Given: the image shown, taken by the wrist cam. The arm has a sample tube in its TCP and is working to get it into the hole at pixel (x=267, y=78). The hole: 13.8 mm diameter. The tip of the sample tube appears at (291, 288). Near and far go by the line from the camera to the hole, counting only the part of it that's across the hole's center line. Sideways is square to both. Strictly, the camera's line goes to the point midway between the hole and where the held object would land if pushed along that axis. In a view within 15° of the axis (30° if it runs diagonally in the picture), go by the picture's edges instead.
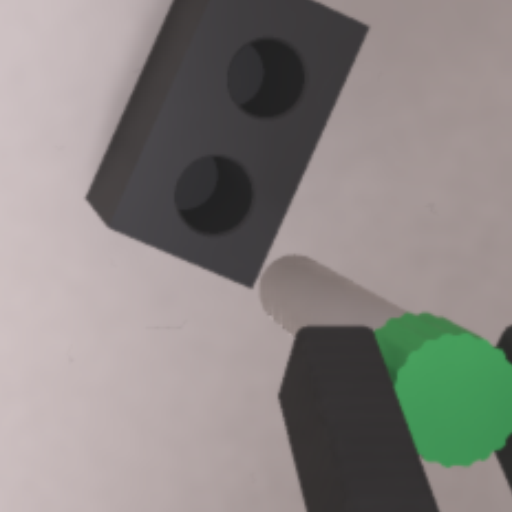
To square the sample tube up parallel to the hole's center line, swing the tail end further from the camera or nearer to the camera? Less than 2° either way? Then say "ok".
further
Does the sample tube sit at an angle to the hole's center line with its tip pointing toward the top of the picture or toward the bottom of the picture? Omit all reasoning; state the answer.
down
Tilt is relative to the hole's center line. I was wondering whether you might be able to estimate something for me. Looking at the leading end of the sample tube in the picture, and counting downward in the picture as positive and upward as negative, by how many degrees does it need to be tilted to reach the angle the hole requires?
-2°
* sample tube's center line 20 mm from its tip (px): (344, 324)
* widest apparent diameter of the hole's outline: 78 px
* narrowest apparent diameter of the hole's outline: 75 px
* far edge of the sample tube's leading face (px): (320, 301)
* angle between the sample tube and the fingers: 38°
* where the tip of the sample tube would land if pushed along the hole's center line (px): (257, 262)
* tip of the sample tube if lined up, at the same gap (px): (303, 84)
